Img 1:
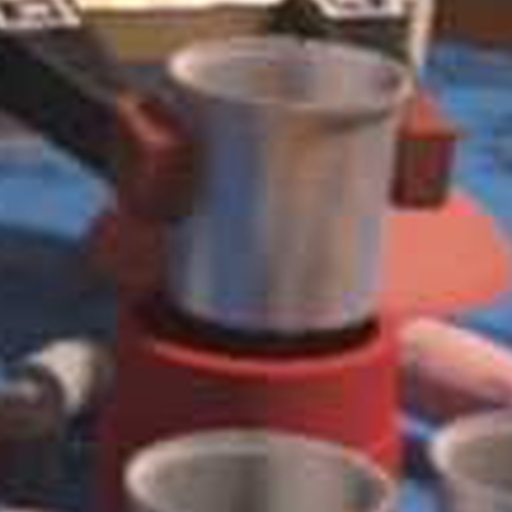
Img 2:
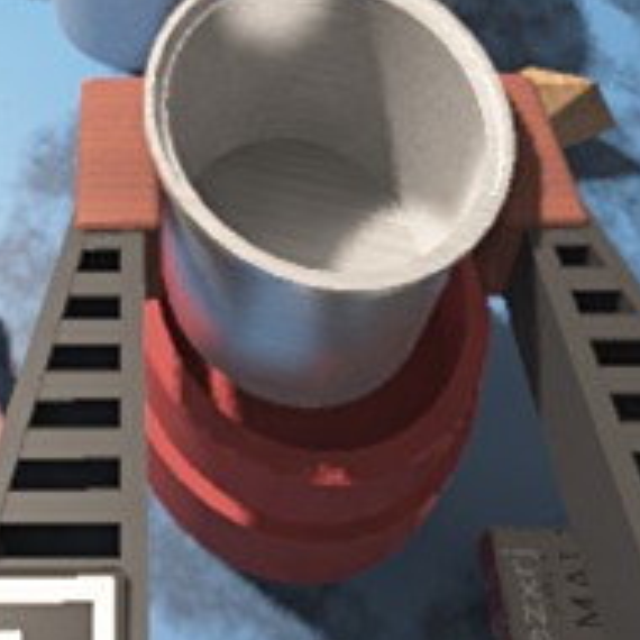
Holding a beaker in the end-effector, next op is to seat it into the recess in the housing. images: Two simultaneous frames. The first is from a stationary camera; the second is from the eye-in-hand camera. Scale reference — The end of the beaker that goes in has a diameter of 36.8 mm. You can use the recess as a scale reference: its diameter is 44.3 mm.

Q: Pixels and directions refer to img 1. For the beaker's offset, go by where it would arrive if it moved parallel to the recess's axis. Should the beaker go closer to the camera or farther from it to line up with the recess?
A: Closer

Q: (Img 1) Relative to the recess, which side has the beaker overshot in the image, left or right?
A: Right

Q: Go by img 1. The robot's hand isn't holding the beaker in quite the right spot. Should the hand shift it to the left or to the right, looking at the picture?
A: It should shift it to the left.

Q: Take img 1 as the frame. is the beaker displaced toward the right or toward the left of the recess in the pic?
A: toward the right
